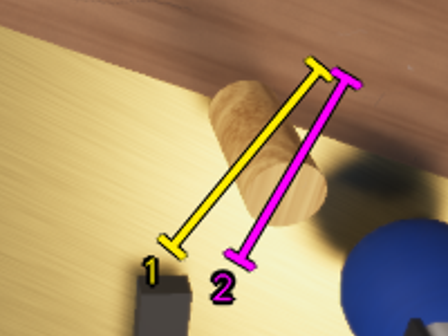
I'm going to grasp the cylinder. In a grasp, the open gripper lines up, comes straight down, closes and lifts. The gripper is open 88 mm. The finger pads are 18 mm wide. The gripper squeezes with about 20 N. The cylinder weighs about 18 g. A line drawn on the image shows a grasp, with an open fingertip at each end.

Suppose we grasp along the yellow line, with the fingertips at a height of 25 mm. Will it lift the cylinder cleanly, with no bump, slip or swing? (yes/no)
yes
